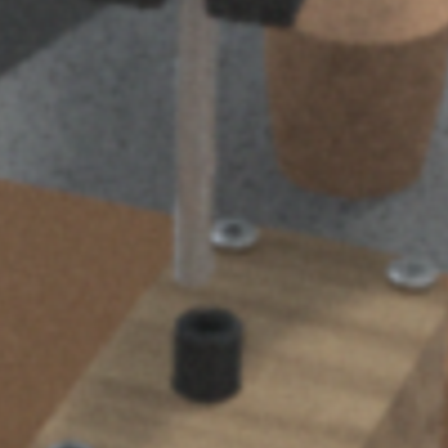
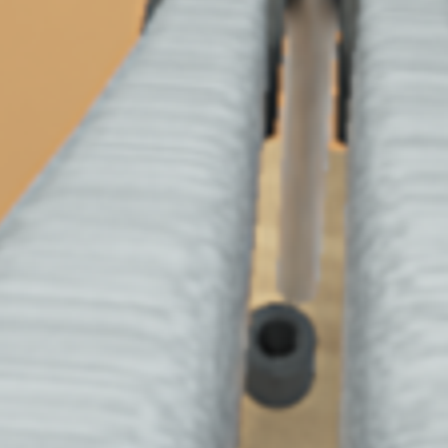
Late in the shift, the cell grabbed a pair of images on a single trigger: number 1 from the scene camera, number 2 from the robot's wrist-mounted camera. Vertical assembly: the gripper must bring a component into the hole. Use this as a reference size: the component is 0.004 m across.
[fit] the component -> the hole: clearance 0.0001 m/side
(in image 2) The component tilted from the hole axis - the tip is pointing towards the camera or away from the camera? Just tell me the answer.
towards
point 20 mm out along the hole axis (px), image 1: (217,162)
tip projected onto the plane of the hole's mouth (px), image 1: (190,328)
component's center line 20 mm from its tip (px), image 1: (196,122)
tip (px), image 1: (193,275)

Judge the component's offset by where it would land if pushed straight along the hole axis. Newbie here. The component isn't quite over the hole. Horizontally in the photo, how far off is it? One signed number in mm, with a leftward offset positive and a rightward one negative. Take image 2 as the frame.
-1.6 mm
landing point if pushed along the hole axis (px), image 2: (295,318)
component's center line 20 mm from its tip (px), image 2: (304,155)
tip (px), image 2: (297,286)
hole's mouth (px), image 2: (277,336)
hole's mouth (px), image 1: (209,322)

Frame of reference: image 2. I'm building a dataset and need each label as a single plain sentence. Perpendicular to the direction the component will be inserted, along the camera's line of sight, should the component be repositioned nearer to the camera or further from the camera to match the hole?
It should be repositioned nearer to the camera.

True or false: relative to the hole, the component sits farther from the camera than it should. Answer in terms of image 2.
True
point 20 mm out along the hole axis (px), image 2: (281,234)
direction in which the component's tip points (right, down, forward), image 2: [0.01, 0.75, 0.66]

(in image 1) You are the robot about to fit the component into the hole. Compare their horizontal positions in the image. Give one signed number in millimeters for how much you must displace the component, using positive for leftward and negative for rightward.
-2.0 mm

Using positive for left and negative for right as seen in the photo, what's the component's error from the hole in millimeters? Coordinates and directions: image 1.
+2.0 mm
